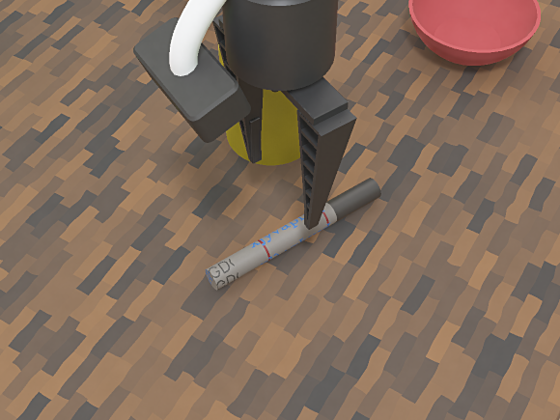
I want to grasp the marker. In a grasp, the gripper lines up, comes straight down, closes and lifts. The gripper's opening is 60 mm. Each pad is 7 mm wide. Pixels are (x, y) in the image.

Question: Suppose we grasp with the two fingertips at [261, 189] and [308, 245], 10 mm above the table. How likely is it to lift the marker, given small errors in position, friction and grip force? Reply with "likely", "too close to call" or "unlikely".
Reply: too close to call
